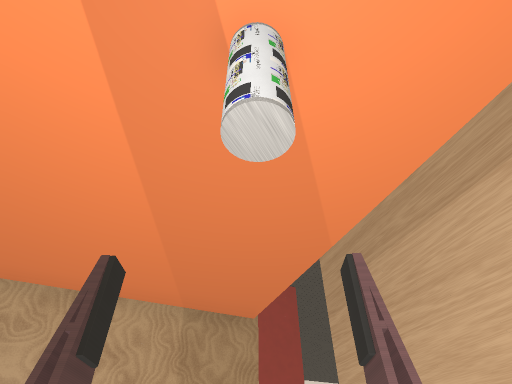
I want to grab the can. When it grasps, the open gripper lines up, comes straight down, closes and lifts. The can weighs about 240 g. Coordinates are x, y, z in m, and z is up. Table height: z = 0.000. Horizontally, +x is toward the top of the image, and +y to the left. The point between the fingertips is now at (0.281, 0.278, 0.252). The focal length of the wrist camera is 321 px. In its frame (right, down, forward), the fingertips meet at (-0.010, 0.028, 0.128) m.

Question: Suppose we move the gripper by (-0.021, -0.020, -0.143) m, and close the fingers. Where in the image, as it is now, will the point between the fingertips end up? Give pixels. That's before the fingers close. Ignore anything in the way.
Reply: (268, 108)

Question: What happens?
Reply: It's held firmly, and lifts cleanly.
